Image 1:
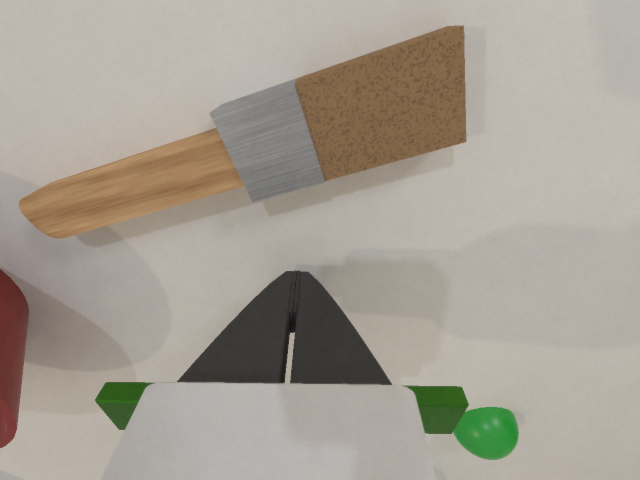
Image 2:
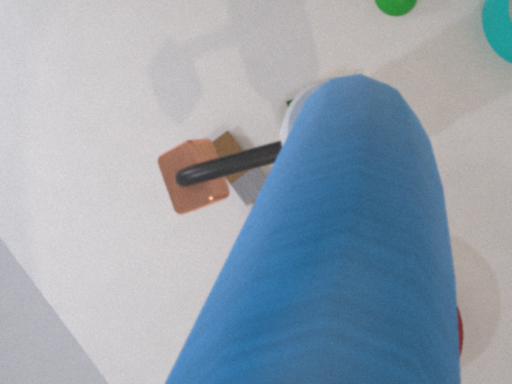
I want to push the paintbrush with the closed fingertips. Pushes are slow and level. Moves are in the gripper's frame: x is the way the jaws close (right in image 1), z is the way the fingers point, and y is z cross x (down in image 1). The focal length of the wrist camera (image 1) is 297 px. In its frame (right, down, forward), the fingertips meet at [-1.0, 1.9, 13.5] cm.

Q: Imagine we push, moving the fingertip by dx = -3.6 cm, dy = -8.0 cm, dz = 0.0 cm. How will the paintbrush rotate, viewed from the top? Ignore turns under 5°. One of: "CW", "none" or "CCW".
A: CW

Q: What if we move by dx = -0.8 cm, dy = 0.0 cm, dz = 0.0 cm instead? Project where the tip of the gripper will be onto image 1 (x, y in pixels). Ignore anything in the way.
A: [280, 280]

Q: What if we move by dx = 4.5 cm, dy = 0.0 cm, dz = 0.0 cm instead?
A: [395, 281]

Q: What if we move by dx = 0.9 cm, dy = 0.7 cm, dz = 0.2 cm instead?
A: [318, 289]

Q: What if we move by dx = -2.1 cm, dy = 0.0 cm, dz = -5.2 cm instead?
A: [218, 396]
